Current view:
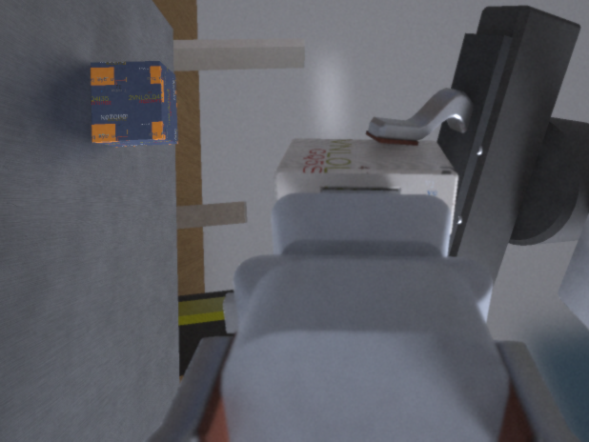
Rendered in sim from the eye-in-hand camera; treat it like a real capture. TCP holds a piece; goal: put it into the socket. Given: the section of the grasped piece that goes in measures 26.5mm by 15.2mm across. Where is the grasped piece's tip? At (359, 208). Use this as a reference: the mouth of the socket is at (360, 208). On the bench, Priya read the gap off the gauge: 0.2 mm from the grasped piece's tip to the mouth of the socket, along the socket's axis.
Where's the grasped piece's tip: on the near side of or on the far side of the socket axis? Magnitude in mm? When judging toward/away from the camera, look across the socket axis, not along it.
0.0 mm
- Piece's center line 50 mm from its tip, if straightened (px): (361, 313)
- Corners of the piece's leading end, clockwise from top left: (324, 189), (396, 190), (393, 226), (325, 225)
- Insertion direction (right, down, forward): [0.00, -0.34, 0.94]
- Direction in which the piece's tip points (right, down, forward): [0.00, -0.35, 0.94]
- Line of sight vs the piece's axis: 29°
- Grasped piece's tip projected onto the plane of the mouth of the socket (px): (359, 208)
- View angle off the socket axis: 29°
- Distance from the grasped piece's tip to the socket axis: 0.1 mm
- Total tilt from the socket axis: 0°
